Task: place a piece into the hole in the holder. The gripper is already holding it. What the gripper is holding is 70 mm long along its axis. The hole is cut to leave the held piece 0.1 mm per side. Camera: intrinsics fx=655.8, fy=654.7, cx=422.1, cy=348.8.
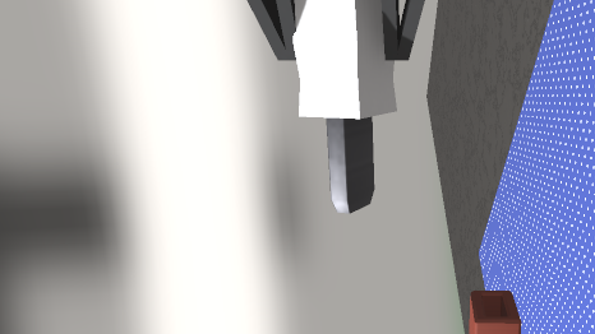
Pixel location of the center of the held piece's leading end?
(354, 208)

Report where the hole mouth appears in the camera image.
(494, 304)

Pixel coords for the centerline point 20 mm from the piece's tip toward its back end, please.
(346, 46)

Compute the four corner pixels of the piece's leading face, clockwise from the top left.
(336, 212), (357, 202), (370, 203), (350, 213)

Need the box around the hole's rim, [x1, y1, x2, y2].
[482, 293, 508, 315]

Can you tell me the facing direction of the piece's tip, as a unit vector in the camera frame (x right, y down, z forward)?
[0.00, 0.91, 0.42]

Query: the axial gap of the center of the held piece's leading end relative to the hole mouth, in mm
11 mm

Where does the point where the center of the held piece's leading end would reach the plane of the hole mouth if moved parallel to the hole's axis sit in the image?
(357, 287)

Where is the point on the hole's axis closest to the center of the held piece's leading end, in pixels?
(498, 220)

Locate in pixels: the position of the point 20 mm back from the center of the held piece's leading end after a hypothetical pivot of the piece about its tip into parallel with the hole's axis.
(346, 46)

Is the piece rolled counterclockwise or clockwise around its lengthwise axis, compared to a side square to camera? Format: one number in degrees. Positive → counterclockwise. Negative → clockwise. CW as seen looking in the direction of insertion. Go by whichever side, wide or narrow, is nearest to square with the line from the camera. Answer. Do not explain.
-27

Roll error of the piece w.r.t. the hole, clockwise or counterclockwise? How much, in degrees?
Clockwise, 20 deg

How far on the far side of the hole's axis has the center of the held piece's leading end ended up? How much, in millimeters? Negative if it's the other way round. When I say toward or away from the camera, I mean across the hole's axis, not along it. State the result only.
7

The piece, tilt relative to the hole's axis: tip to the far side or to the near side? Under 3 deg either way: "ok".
ok
